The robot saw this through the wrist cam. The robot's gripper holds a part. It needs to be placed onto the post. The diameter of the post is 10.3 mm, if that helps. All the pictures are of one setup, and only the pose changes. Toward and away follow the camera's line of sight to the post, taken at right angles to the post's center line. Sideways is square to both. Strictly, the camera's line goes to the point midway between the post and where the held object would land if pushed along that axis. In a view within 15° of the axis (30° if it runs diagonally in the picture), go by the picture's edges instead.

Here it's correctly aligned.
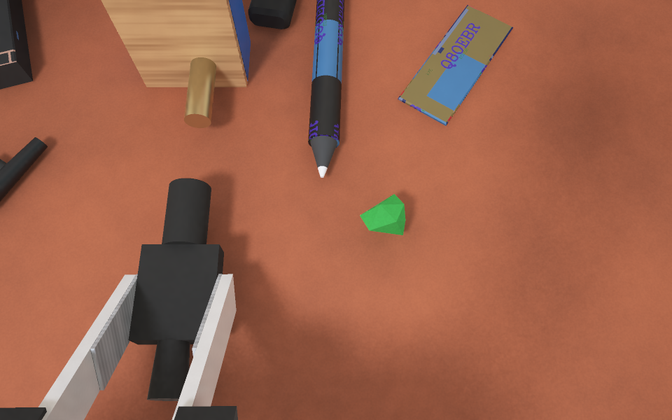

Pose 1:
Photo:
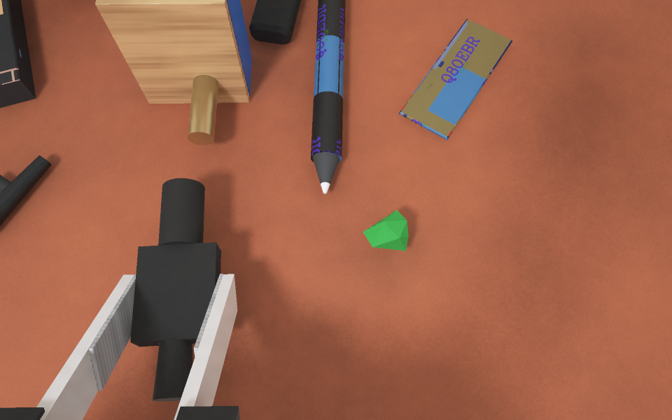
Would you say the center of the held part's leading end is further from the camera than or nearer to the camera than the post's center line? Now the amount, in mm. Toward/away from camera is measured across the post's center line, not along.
3 mm nearer
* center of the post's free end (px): (200, 138)
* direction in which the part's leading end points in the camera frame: [-0.06, -0.92, 0.39]

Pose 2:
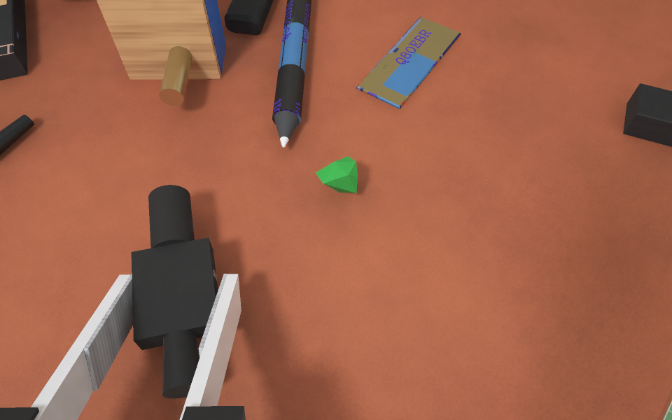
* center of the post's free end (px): (171, 97)
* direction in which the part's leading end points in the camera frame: [-0.22, -0.82, 0.53]

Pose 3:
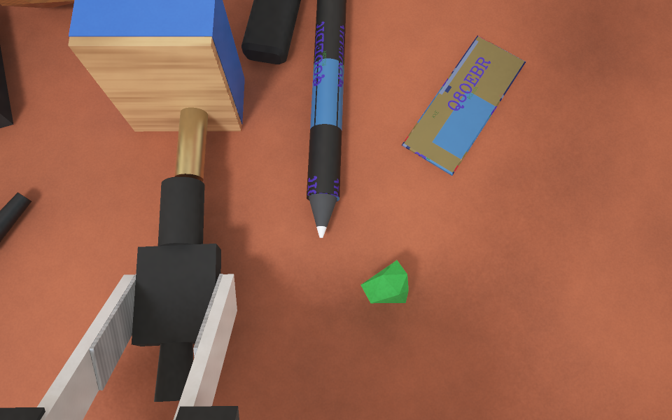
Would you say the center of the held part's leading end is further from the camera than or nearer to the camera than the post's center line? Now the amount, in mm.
1 mm nearer
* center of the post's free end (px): (188, 178)
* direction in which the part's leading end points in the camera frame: [-0.05, -0.95, 0.31]

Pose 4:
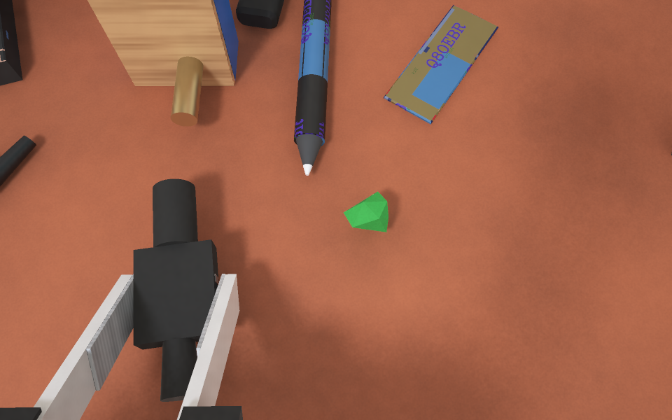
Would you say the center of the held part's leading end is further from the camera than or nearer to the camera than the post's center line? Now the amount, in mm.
2 mm nearer
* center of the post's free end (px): (184, 119)
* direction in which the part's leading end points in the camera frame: [-0.15, -0.91, 0.39]

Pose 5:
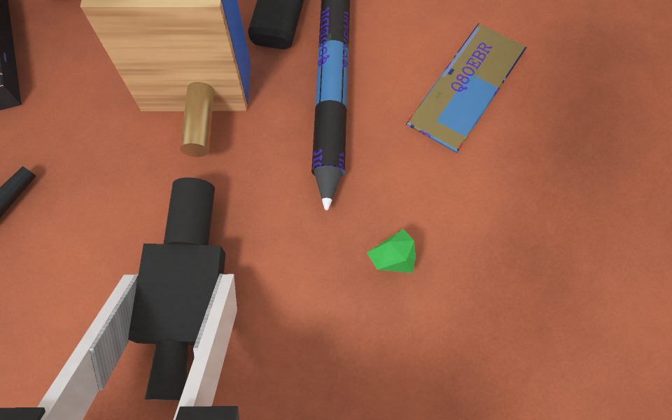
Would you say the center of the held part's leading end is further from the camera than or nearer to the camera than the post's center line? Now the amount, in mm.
5 mm further
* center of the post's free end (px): (194, 150)
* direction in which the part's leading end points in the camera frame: [0.03, -0.93, 0.36]

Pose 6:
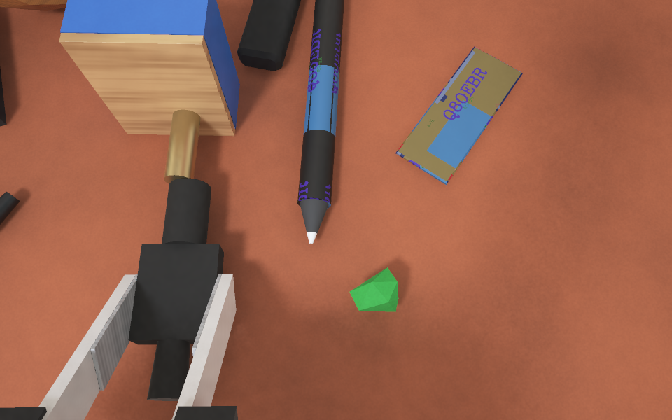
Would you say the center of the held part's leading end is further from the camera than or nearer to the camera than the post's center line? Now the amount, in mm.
3 mm further
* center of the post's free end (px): (178, 180)
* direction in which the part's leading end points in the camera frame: [-0.01, -0.92, 0.39]

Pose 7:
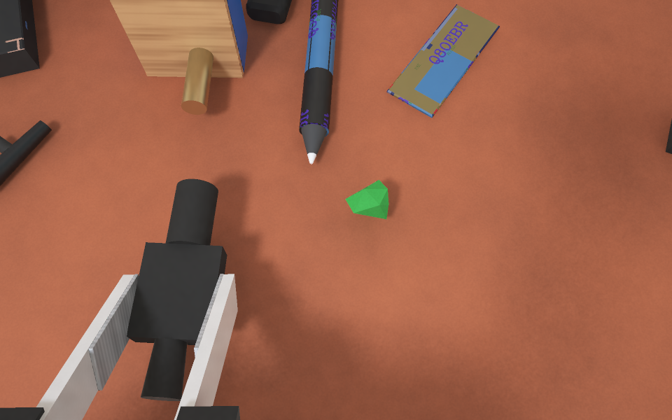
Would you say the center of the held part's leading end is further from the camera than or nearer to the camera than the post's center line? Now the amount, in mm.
7 mm nearer
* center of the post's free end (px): (194, 107)
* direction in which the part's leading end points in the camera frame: [0.05, -0.91, 0.42]
